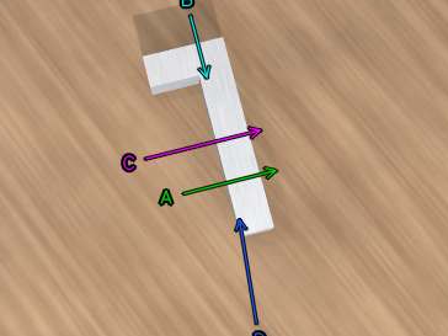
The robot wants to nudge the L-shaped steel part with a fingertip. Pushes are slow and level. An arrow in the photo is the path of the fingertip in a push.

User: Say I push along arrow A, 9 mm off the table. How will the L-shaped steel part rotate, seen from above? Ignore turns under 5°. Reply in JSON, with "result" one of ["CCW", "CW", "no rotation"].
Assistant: {"result": "CCW"}
